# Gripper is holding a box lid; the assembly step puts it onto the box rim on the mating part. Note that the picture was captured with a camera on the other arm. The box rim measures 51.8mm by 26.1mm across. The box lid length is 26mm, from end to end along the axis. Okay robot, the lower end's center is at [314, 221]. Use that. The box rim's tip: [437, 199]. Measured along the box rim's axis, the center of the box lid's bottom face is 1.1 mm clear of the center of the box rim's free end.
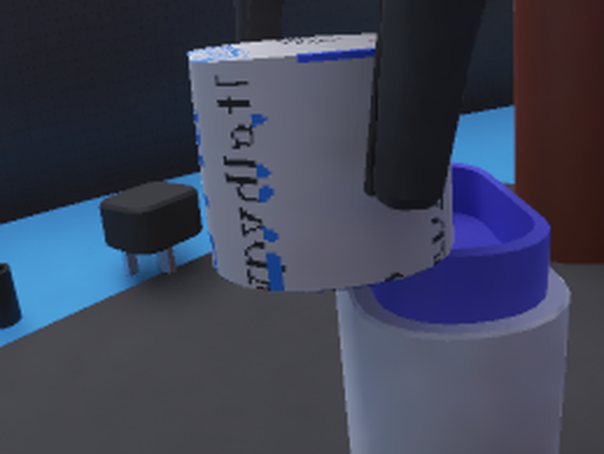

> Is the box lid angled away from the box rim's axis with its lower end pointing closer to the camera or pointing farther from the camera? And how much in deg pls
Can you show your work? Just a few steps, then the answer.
Lower end at [314, 221]
20 mm back along its center line: [302, 85]
If it were straight, that would be at [303, 86]
The difference has a component of 0.8 px farther from the camera
At about 1.15 px/mm, that's 0.8 / 1.15 = 0.7 mm
Its top leans asin(0.7 / 20) = 2° that way, so its lower end points closer to the camera
So: 2° closer
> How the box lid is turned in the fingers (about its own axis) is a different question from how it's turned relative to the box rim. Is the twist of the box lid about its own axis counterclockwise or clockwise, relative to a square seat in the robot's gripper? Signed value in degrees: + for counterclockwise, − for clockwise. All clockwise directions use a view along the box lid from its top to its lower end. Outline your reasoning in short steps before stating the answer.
Across its lower end, its midline runs from [209, 236] to [414, 208]
Square in the fingers, that would run from [211, 240] to [409, 205]
So it's rolled about 8° clockwise
So: -8
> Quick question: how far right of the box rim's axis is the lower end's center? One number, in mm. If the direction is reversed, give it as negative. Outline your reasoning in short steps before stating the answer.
Lower end at [314, 221], box rim at [437, 199]
Gap along the axis ≈ 1.1 mm
Pushed straight on, it lands at [314, 228]
Its miss has a component of 124.0 px left
Scale that way ≈ 6.48 px/mm
Offset = 124.0 / 6.48 = 19.1 mm
So: -19.1
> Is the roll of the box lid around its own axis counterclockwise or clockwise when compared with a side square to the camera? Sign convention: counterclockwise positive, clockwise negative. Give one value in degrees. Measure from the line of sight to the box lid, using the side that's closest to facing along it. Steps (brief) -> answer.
Across its lower end, its midline runs from [209, 236] to [414, 208]
Square to the camera, that would run from [209, 231] to [418, 212]
So it's rolled about 9° counterclockwise
So: +9
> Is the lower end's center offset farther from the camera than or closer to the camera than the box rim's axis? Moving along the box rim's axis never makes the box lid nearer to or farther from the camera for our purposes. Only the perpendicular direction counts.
Closer
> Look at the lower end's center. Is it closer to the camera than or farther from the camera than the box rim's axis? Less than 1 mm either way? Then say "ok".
Closer
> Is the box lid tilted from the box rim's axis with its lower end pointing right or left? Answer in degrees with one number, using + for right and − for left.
0
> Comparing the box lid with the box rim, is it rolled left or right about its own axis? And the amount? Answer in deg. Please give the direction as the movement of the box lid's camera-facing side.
6° right
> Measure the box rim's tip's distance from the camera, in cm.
11.9 cm
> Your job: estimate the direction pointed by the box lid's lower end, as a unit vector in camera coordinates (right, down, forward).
[0.05, 0.93, 0.37]
